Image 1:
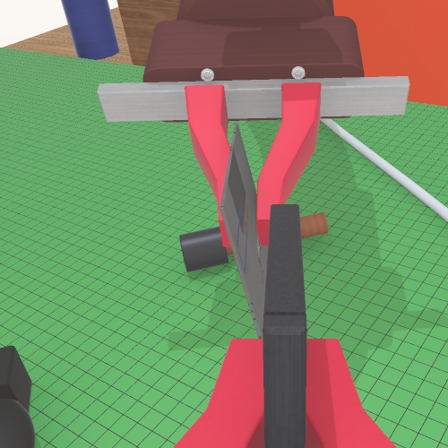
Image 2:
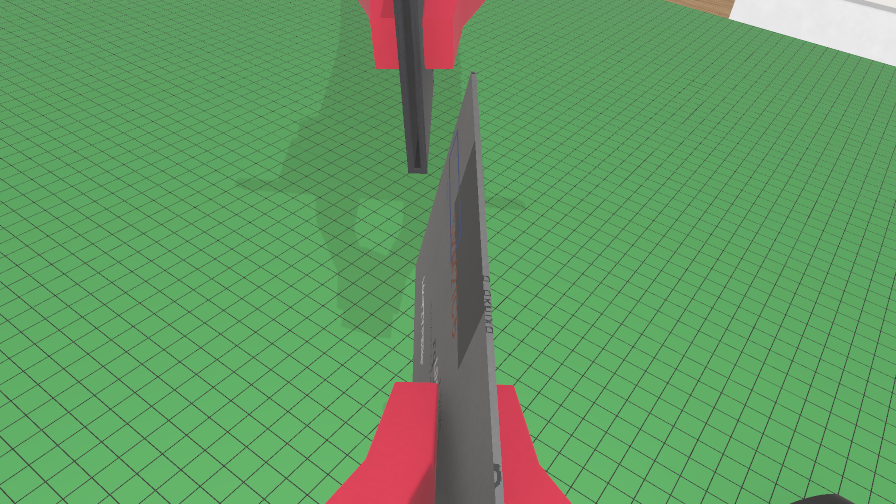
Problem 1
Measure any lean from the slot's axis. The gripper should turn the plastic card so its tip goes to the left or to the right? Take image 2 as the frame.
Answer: So the tip goes to the right.
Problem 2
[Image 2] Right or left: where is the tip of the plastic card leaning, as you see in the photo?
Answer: left
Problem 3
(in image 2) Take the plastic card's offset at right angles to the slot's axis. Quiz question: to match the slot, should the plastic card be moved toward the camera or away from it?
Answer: Toward it
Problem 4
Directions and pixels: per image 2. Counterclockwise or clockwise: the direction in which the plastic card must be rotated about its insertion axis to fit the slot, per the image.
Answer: counterclockwise
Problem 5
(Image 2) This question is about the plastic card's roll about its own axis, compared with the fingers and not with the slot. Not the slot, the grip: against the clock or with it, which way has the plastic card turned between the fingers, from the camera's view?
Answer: with
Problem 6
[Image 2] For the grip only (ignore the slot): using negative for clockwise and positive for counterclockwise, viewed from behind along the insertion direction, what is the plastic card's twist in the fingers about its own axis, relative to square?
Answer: -12°
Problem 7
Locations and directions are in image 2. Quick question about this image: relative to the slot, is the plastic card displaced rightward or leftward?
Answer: It's displaced rightward.
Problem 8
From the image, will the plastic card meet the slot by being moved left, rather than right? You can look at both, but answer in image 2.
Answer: Yes
